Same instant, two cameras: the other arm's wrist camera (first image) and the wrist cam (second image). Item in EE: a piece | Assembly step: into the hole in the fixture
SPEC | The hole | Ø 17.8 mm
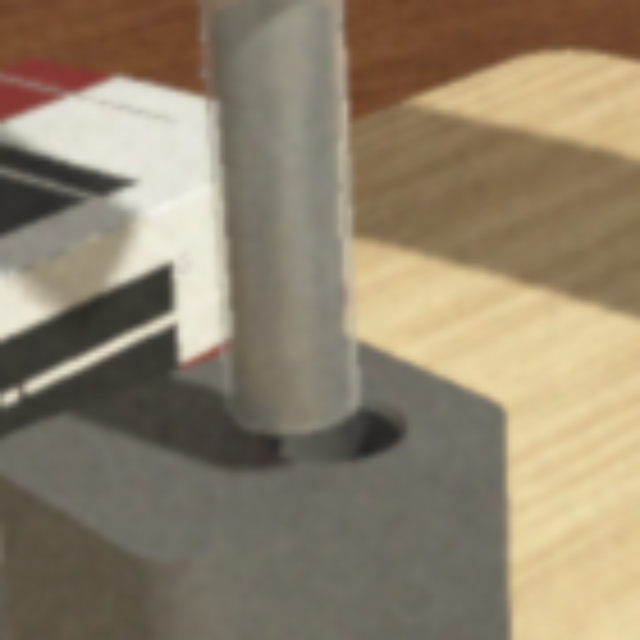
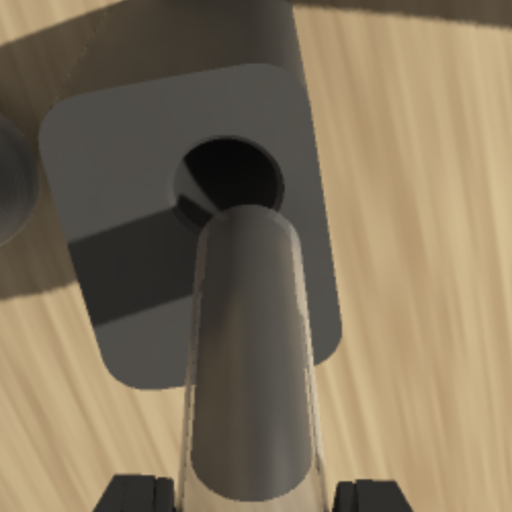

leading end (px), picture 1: x=292, y=409
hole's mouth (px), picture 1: x=332, y=428
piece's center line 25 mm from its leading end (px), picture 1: x=283, y=229
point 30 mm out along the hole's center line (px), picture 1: x=321, y=217
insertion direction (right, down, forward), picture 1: [0.07, 0.93, 0.35]
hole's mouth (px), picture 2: x=225, y=189
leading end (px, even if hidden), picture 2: x=248, y=248
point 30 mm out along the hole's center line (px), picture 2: x=220, y=277
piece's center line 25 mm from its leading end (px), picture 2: x=249, y=330
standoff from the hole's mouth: 6.6 mm
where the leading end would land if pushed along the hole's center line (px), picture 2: x=248, y=230
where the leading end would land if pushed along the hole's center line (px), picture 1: x=295, y=455
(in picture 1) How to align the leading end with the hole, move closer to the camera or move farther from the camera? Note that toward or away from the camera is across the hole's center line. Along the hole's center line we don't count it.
farther
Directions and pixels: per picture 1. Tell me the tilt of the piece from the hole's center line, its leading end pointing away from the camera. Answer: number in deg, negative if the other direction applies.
0
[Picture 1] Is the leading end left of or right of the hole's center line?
left
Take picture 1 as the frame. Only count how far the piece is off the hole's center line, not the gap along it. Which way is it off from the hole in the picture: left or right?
Left
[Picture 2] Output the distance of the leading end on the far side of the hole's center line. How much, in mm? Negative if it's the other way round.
+7.7
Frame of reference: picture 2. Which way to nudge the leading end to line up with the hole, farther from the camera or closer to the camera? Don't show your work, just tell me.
closer
